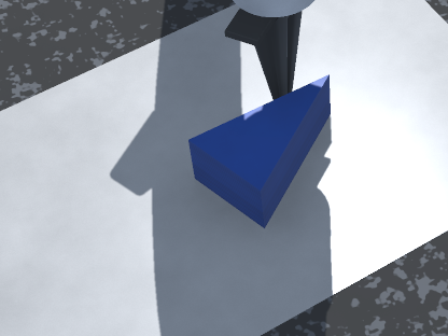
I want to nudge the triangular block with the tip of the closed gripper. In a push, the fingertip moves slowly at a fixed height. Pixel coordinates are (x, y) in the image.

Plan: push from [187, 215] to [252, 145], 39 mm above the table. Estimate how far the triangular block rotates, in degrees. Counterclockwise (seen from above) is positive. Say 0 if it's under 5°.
0
